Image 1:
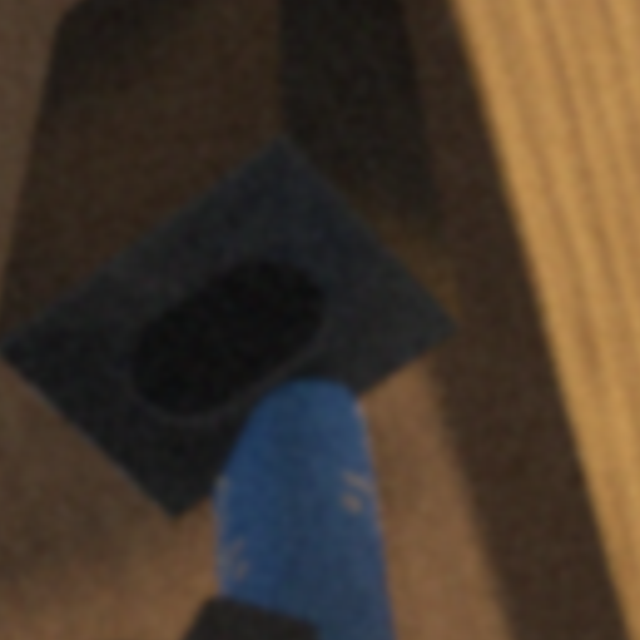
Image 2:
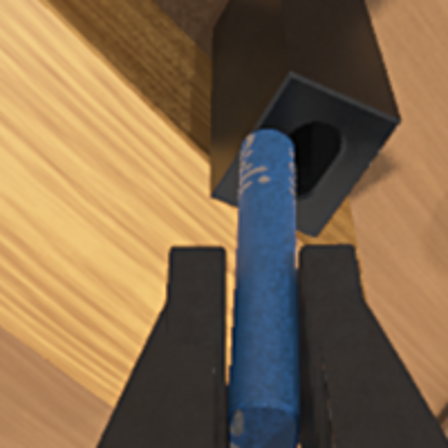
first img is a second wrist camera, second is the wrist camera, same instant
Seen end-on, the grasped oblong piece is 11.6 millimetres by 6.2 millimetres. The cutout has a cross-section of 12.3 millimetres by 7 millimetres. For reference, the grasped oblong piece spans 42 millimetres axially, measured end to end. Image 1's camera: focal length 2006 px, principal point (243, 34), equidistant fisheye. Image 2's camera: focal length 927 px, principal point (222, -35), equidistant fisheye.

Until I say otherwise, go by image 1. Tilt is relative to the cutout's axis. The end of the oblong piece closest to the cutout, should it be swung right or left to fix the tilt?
It should be swung right.
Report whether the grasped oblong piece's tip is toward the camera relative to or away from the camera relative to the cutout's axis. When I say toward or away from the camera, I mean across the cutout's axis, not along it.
away
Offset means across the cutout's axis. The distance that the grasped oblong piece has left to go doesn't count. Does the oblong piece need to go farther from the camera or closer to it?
Closer to the camera, by 4.5 mm.
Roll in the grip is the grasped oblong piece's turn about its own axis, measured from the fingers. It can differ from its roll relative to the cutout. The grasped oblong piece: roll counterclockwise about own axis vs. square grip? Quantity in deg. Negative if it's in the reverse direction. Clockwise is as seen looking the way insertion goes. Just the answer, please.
0.0
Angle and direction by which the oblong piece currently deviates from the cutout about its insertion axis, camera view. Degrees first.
27.2° counterclockwise
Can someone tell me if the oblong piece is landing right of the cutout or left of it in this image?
It's landing right of it.
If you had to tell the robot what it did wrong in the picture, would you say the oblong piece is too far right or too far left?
I'd say it's too far right.
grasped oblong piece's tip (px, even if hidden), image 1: (288, 458)
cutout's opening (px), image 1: (224, 344)
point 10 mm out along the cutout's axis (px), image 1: (223, 447)
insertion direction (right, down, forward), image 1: [0.00, -0.40, 0.91]
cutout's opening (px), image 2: (304, 162)
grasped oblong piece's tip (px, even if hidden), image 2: (266, 168)
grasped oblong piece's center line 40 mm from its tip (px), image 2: (262, 428)
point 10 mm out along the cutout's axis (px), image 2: (310, 212)
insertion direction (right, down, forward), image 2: [0.00, -0.40, 0.91]
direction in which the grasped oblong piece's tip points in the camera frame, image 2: [0.05, -0.38, 0.92]
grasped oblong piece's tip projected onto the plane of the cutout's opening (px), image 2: (265, 145)
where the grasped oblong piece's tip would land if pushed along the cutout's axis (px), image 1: (287, 409)
